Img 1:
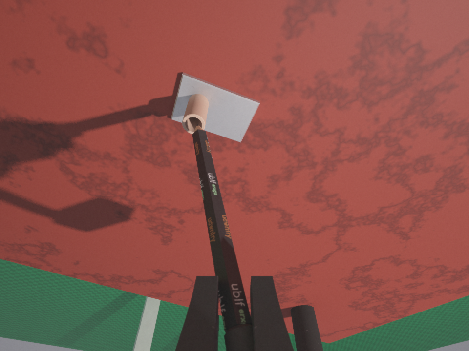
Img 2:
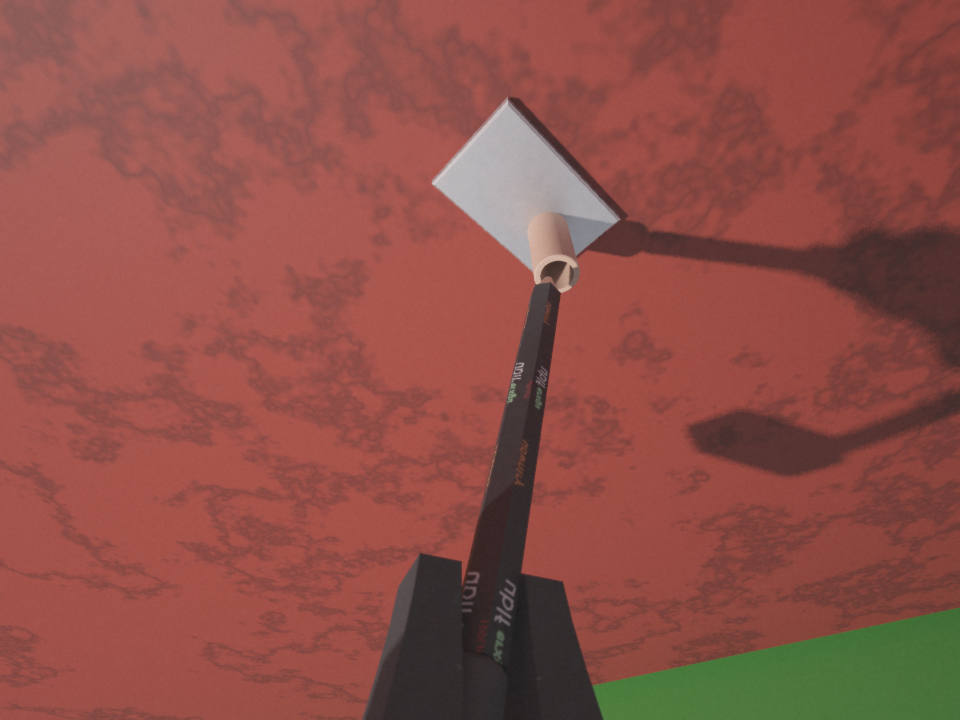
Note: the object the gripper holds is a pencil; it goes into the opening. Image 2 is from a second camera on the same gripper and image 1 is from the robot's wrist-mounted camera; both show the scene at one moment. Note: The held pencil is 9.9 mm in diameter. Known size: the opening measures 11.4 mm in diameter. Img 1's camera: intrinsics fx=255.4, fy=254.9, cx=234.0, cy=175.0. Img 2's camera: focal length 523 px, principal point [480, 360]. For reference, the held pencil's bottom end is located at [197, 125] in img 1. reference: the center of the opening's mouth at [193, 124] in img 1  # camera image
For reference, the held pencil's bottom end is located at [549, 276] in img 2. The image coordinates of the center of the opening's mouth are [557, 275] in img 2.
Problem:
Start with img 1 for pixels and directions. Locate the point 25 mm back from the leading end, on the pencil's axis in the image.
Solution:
[201, 146]
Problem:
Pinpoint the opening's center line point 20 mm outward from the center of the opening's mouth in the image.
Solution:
[189, 141]
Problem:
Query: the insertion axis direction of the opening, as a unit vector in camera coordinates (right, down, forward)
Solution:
[0.00, -0.66, 0.75]
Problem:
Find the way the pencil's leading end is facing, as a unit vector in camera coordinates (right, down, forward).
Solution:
[-0.21, -0.65, 0.73]
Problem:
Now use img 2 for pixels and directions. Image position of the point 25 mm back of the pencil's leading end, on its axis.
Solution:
[541, 314]
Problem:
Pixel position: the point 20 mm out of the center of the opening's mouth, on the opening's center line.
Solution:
[564, 310]
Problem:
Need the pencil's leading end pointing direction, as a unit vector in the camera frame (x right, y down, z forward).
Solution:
[0.19, -0.58, 0.79]
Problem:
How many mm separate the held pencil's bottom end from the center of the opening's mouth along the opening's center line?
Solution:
1.4 mm
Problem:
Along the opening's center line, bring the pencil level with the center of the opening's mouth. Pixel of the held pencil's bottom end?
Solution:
[548, 273]
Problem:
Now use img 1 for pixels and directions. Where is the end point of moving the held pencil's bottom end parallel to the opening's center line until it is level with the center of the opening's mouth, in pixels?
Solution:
[197, 124]
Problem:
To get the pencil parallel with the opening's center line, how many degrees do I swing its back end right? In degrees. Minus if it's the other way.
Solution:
-12
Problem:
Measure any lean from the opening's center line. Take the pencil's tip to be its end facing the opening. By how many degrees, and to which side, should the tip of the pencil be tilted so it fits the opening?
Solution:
12° to the right
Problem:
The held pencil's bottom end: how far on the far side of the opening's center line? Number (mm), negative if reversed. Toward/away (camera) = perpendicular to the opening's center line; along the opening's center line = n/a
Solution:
-1.3
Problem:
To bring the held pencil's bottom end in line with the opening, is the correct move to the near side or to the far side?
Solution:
far side
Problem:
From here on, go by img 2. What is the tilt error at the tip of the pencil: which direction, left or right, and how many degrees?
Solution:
Right, 9°
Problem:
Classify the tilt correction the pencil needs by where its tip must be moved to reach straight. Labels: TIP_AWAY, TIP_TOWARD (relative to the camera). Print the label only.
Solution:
TIP_TOWARD
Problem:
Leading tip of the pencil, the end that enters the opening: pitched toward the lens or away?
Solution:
Away
